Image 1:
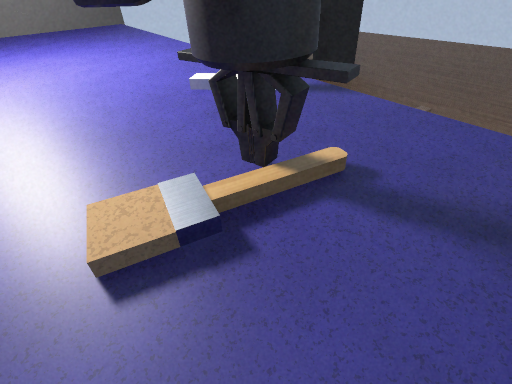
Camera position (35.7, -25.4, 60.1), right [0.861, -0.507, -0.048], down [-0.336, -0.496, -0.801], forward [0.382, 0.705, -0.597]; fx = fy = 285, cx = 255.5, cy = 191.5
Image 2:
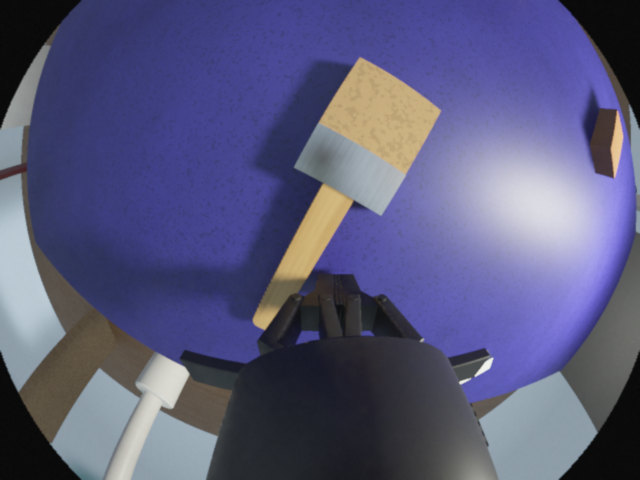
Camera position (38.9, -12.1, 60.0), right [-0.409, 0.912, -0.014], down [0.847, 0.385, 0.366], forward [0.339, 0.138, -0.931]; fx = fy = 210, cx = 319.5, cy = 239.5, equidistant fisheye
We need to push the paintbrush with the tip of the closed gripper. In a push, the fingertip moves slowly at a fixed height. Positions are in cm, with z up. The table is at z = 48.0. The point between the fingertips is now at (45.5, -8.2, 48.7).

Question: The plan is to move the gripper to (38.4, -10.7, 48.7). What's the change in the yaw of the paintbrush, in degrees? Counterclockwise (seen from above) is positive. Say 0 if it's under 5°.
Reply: 0

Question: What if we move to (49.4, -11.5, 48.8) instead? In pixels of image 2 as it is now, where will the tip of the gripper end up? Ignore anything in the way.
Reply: (270, 310)

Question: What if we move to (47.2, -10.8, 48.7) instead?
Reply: (290, 291)
